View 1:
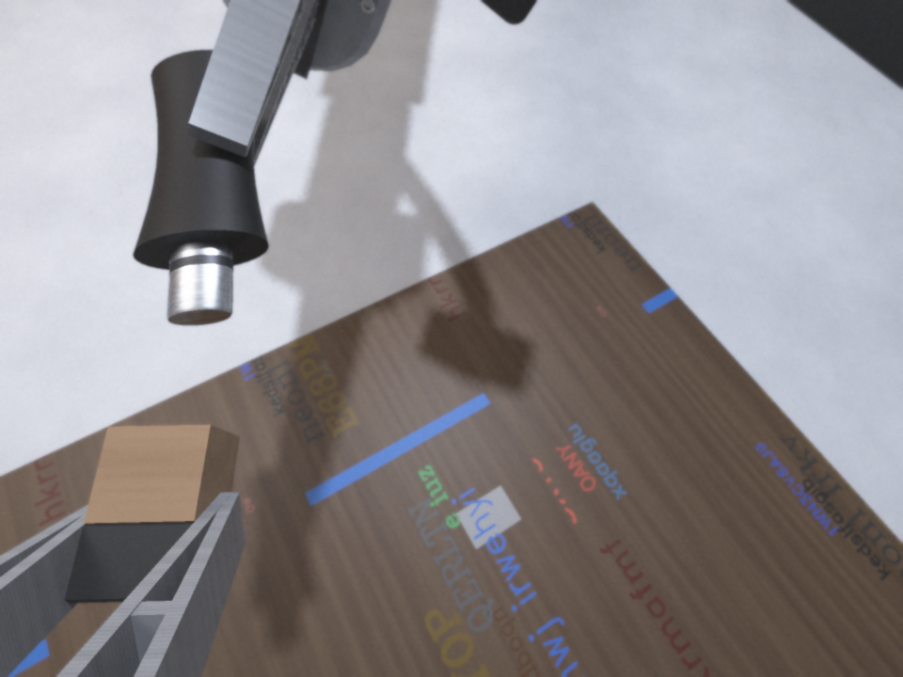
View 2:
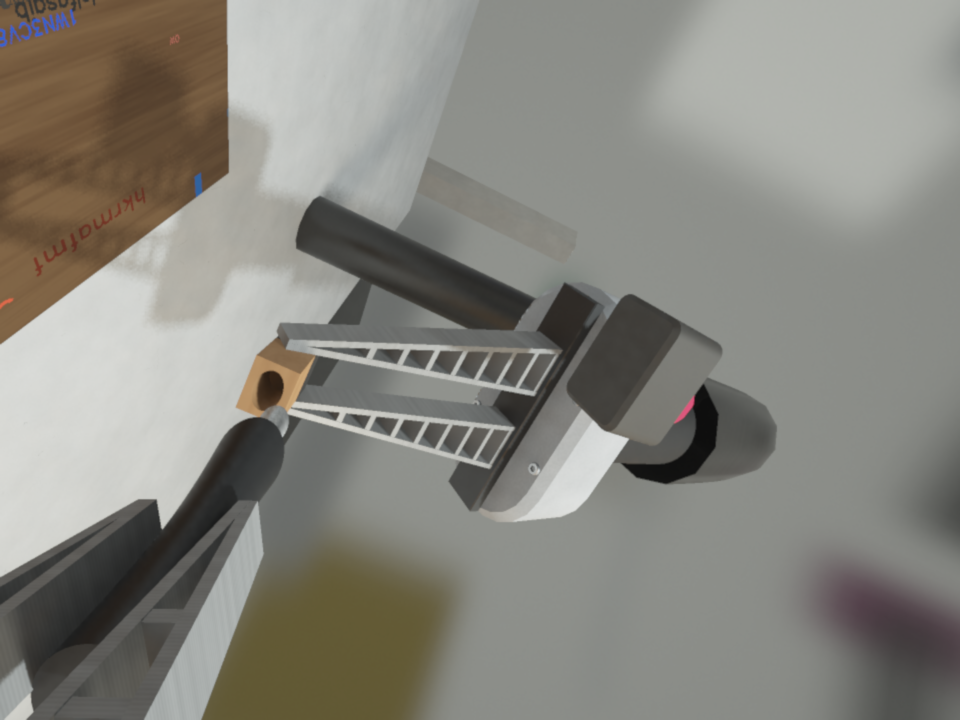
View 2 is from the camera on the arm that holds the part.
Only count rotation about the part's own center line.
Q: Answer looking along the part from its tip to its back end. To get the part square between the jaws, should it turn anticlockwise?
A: no

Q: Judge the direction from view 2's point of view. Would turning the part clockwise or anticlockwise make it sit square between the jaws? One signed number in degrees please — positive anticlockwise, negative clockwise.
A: 29.3

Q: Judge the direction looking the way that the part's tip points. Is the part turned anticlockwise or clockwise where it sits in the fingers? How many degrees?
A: 29.3° clockwise
